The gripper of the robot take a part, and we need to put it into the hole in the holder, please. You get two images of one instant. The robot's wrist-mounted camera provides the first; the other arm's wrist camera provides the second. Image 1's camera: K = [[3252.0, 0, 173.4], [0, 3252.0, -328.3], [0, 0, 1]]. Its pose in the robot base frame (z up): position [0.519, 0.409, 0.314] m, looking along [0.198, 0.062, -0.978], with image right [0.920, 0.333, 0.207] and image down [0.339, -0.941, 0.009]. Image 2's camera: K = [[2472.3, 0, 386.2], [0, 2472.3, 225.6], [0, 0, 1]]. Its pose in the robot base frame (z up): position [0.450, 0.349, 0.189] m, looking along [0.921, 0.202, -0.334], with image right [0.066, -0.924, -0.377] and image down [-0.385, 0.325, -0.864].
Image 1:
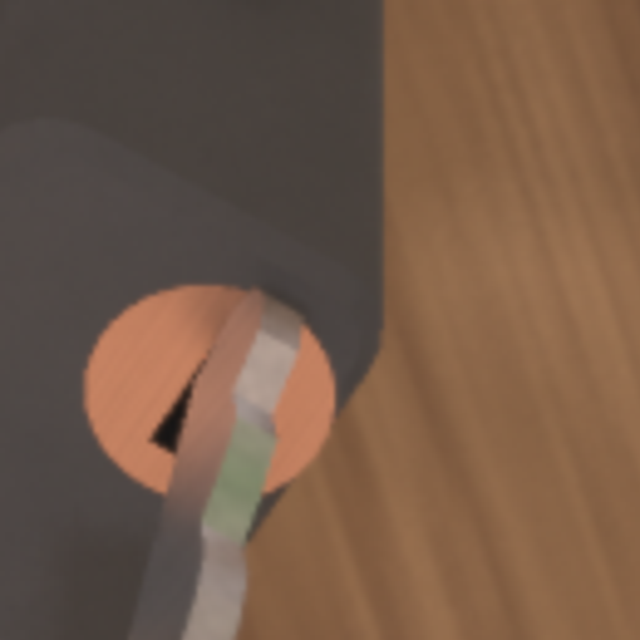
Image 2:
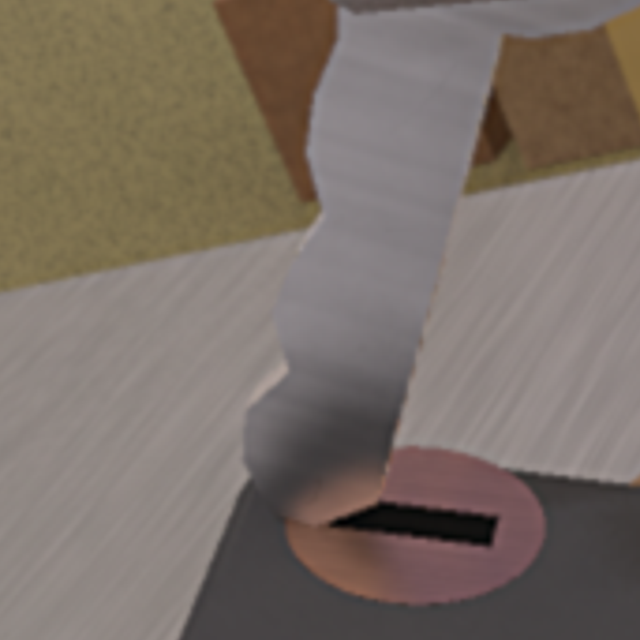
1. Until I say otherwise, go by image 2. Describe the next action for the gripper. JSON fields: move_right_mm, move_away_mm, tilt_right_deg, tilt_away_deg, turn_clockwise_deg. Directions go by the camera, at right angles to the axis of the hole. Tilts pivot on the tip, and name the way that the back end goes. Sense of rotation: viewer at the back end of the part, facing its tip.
{"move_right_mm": 6.7, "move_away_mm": -0.9, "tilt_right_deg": -11, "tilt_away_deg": 4, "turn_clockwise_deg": -1}
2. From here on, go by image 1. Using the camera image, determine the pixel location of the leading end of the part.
[260, 310]
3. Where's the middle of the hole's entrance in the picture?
[209, 394]
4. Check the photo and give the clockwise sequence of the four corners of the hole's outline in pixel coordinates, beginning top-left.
[226, 323], [272, 348], [192, 464], [147, 440]
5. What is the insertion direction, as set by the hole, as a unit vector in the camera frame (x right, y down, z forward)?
[0.06, -0.34, 0.94]
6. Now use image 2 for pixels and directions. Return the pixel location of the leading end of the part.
[298, 505]
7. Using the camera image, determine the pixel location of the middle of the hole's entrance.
[415, 522]
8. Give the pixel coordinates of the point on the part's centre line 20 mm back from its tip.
[367, 219]
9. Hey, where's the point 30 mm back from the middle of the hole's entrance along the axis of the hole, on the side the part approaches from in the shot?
[426, 47]
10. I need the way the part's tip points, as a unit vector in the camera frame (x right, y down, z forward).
[-0.20, 0.82, 0.54]
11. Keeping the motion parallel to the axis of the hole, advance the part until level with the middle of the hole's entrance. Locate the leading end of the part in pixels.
[298, 511]
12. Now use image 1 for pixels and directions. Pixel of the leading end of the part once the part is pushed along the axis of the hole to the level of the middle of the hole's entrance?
[261, 307]
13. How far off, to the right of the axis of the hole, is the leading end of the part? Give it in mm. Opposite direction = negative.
2.6
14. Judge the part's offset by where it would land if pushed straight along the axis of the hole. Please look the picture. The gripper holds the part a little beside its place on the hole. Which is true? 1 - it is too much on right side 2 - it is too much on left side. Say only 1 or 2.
1
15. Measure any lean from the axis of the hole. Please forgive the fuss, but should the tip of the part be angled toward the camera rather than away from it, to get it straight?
No
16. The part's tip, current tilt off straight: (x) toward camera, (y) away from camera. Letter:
x
